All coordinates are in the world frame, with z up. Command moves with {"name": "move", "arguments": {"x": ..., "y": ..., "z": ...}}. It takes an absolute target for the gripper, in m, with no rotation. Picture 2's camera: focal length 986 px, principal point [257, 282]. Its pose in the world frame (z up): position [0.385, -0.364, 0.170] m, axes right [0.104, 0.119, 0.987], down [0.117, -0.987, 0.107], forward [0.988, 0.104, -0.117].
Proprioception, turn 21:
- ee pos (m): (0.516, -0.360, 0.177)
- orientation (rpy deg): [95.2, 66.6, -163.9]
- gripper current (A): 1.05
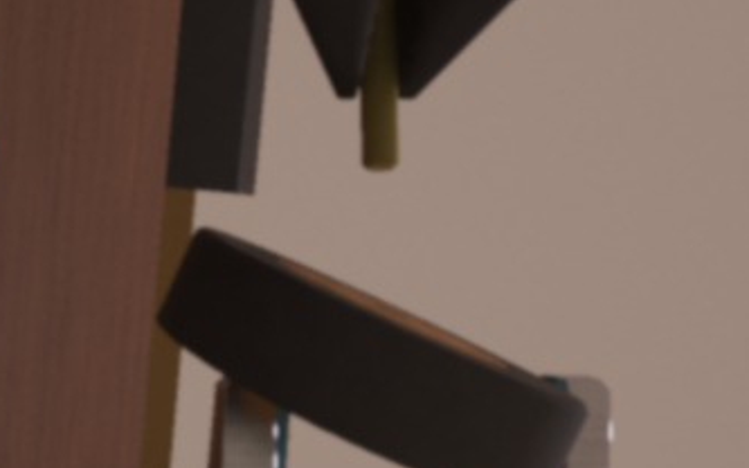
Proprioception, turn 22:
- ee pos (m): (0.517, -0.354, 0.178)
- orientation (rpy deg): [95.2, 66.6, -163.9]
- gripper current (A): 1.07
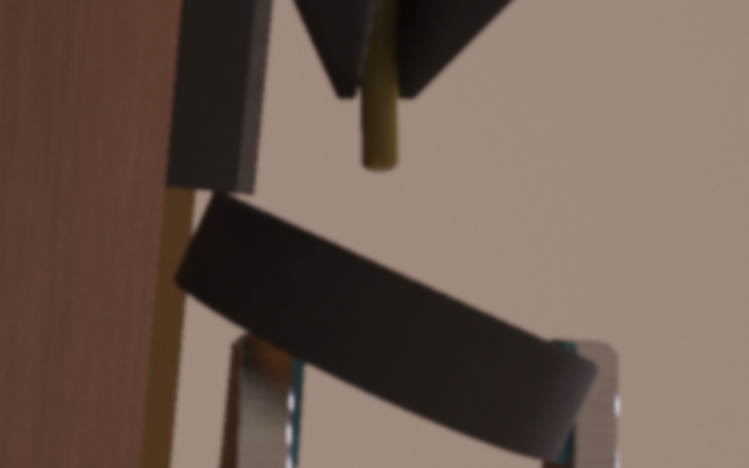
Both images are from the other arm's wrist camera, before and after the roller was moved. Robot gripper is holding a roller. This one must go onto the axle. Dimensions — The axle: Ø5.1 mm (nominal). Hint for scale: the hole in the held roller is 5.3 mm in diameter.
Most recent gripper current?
1.07 A
